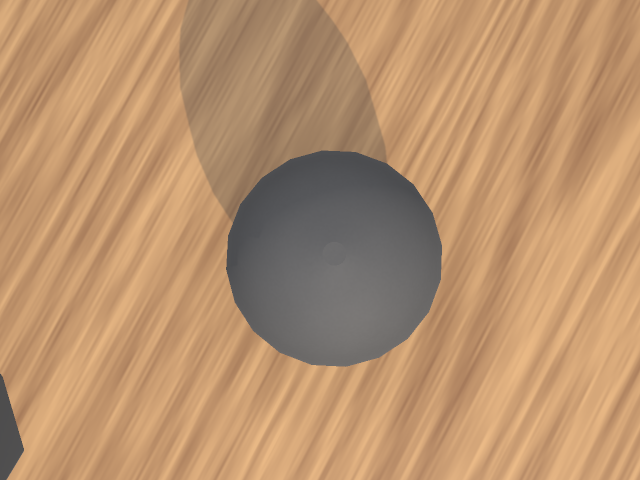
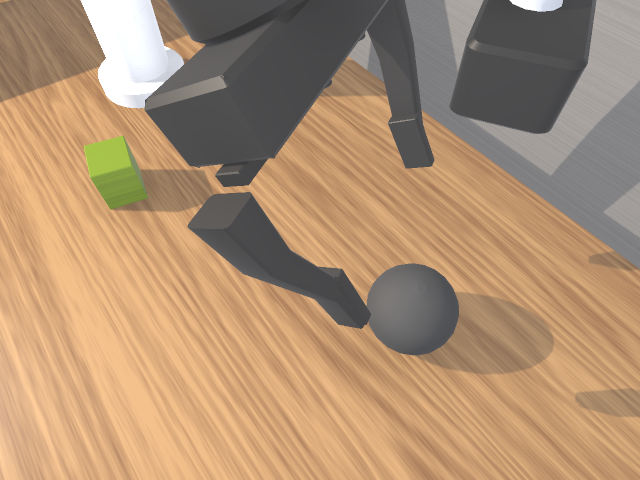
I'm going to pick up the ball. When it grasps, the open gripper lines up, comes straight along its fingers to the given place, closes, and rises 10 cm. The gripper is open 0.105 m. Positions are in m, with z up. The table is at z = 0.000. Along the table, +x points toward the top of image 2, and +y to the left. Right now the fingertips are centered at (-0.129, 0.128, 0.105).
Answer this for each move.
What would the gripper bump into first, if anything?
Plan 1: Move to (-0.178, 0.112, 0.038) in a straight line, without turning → The ball
